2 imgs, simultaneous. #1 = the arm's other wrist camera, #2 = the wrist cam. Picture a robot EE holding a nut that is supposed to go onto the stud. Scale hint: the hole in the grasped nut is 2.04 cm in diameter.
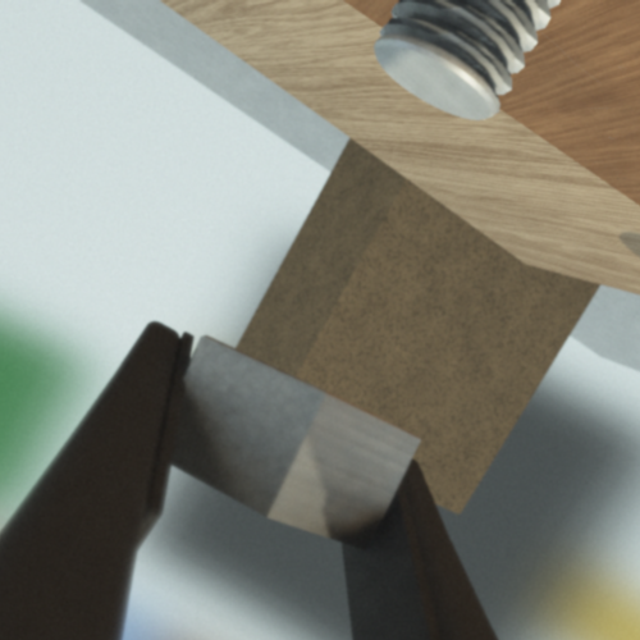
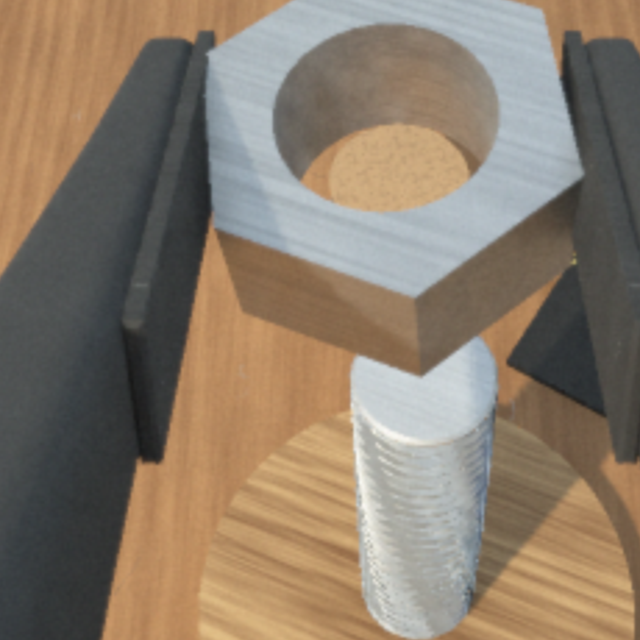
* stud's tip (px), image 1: x=432, y=84
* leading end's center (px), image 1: x=305, y=383
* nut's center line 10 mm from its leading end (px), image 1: x=275, y=446
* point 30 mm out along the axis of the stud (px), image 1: x=324, y=277
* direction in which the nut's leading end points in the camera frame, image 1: [0.43, -0.90, -0.08]
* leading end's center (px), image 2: x=394, y=208
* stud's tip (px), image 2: x=424, y=374
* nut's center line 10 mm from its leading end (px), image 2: x=389, y=155
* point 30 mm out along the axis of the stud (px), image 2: x=428, y=244
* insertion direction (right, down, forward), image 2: [0.01, 0.63, 0.78]
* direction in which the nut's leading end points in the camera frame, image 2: [0.05, 0.55, 0.84]
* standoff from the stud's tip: 44.4 mm
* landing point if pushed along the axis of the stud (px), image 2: x=396, y=412
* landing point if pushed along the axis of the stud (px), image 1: x=468, y=93
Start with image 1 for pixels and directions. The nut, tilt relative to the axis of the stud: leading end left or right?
left
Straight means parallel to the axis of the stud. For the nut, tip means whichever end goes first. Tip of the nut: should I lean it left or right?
Right.
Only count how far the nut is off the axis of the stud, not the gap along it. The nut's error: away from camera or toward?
Toward the camera.
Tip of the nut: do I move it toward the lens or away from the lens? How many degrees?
Toward the lens, 5°
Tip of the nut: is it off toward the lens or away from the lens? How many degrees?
Away from the lens, 5°
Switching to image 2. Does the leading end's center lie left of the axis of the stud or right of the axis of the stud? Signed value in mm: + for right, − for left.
-3.6
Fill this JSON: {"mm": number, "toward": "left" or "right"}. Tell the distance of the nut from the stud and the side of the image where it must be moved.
{"mm": 3.6, "toward": "right"}
